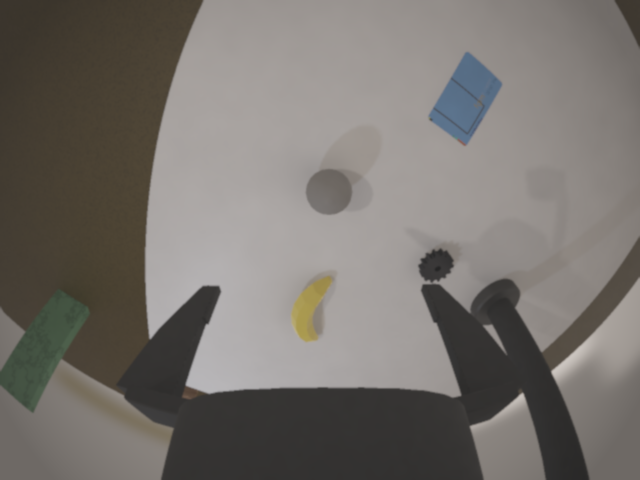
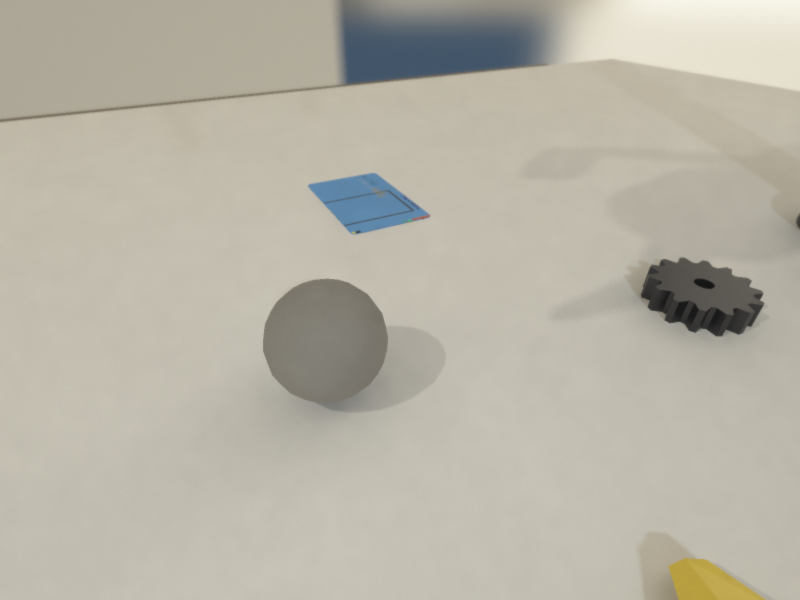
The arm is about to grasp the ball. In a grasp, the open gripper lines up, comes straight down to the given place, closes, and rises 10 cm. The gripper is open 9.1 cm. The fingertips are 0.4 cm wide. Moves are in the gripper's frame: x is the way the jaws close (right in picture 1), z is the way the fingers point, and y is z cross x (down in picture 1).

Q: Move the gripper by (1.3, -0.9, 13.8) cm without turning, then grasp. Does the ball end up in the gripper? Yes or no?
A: No

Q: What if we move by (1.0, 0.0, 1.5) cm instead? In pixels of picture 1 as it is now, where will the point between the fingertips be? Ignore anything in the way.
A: (342, 268)

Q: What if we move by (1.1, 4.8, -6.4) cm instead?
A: (348, 463)
